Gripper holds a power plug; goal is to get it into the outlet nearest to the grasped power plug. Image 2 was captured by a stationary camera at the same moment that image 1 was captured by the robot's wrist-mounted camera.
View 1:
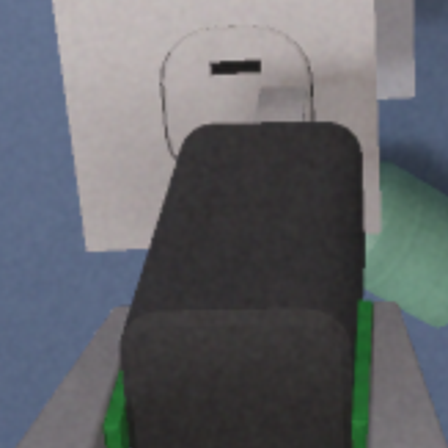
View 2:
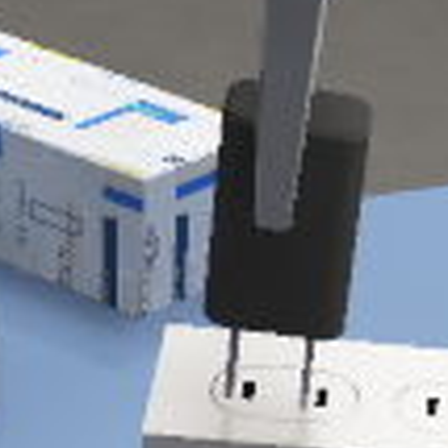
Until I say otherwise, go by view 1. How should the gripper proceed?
Swing the power plug's rear end 4° right and 3° away from the camera, pivoting on its leading end. Shift the power plug 7 mm left and 2 mm toward the camera. Then slide it straight in.
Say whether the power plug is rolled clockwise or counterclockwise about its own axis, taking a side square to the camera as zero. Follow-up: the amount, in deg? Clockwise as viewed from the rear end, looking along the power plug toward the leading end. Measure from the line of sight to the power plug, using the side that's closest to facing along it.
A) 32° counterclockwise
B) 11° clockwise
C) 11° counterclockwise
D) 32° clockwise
C
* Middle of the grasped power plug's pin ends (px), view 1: (286,131)
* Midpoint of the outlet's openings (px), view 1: (238,107)
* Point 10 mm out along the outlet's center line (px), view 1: (233,152)
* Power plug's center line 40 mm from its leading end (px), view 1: (249,346)
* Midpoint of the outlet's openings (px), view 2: (285,393)
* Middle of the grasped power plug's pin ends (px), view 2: (266,397)
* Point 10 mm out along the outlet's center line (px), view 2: (288,339)
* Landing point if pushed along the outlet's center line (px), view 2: (265,409)
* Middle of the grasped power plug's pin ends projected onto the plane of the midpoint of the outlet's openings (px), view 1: (286,122)
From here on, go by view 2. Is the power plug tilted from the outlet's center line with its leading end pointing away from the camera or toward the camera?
Toward
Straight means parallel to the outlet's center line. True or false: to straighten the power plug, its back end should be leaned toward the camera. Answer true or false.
true
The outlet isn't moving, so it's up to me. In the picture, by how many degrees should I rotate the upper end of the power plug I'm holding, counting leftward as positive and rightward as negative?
3°
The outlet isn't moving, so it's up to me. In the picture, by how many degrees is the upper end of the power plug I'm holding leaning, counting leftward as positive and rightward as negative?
-3°
